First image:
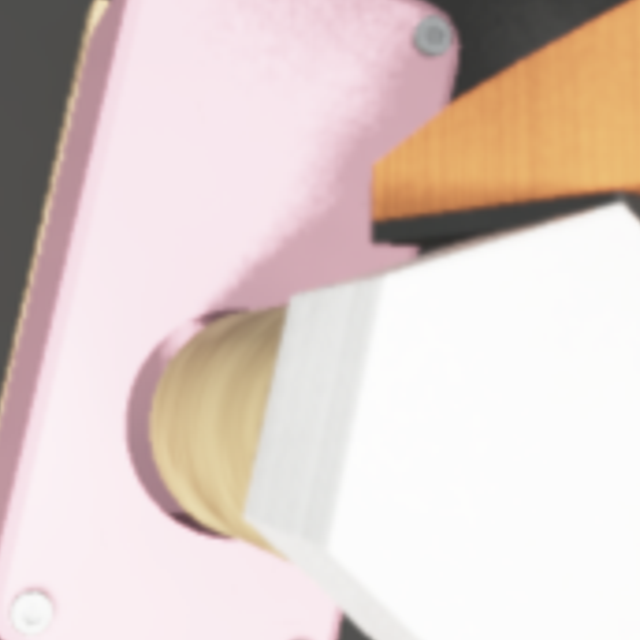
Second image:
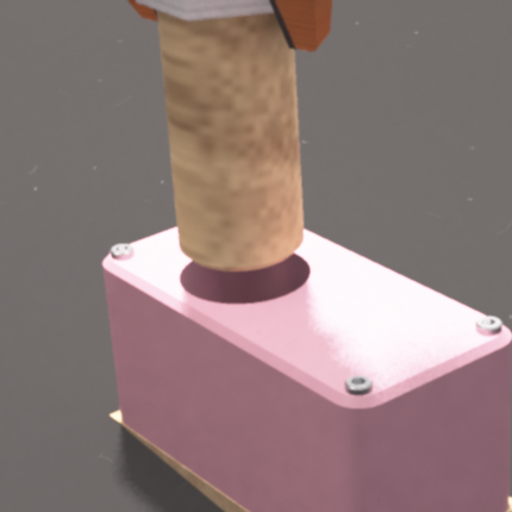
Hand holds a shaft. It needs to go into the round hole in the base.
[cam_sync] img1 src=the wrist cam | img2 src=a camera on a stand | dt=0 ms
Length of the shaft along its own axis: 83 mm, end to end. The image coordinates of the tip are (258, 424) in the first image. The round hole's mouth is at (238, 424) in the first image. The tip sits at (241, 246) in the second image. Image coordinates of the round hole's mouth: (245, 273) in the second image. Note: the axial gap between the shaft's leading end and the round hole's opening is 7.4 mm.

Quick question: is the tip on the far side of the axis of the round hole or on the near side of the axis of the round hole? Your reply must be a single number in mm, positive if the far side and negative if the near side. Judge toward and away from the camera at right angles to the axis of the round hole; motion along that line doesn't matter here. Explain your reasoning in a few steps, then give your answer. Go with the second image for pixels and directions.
The second image: tip at (241, 246), round hole at (245, 273)
The first image: tip at (258, 424), round hole at (238, 424)
Let g be the gap along the axis, d the offset away from the second image's camera, and s the offset to the right in the second image
s ≈ -0.3 mm
In the second image it looks 6.3 mm out along the axis: 0.9 g + 0.44 d = 6.3
In the first image it looks -0.4 mm across the axis (down is positive): 0.76 d - 0.65 s = -0.4
Solving: g = 7.4 mm, d = -0.8 mm
So: -0.8

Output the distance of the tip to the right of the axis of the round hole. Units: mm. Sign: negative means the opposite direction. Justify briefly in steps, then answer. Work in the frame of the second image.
Tip at (241, 246), round hole at (245, 273)
Gap along the axis ≈ 7.4 mm
Pushed straight in, it lands at (243, 275)
Its miss has a component of 1.2 px left
Scale that way ≈ 4.26 px/mm
Offset = 1.2 / 4.26 = 0.3 mm
So: -0.3
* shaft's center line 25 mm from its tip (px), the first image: (318, 431)
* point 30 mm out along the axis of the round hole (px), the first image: (305, 433)
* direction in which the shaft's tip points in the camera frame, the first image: [-0.26, 0.03, 0.96]
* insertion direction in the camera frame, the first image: [-0.26, 0.03, 0.96]
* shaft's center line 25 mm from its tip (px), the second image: (234, 146)
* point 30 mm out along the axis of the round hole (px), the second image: (236, 154)
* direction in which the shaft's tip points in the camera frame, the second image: [0.06, 0.88, 0.48]
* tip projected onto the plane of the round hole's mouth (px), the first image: (243, 422)
